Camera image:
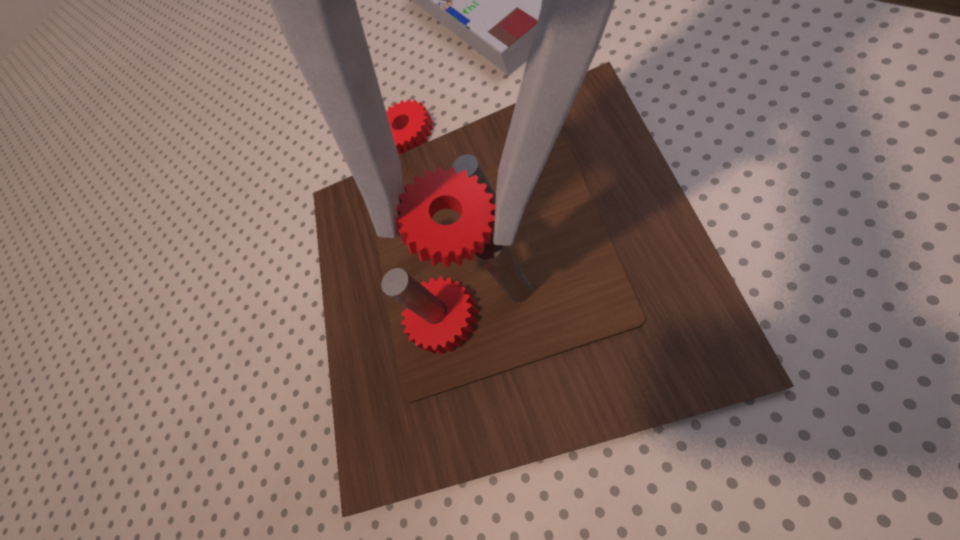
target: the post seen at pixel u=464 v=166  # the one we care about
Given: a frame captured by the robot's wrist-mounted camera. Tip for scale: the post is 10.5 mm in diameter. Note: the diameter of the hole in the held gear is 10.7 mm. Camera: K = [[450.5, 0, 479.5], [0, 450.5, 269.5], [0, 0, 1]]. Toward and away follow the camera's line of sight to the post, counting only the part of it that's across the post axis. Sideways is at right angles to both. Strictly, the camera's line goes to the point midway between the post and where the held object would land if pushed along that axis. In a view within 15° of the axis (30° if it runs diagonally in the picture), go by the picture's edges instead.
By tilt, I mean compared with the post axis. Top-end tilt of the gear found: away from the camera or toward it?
The top end is tilted 12° toward the camera.

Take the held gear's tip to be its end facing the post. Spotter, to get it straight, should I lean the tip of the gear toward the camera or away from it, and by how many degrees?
Toward the camera, 12°

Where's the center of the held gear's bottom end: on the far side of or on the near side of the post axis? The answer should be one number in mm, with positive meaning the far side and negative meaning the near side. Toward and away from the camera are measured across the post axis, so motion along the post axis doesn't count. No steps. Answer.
-22.9

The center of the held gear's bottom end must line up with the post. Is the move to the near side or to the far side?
Far side

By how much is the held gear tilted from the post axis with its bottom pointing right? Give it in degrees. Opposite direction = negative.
-16

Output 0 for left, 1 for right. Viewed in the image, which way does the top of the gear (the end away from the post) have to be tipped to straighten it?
0

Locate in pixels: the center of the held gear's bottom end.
(446, 223)

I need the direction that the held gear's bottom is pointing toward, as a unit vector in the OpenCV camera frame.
[-0.03, 0.35, 0.94]

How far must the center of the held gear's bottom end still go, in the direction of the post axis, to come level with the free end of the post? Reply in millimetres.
7.9 mm

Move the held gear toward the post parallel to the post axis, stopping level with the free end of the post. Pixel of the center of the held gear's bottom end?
(455, 233)

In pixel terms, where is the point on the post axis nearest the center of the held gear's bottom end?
(457, 153)
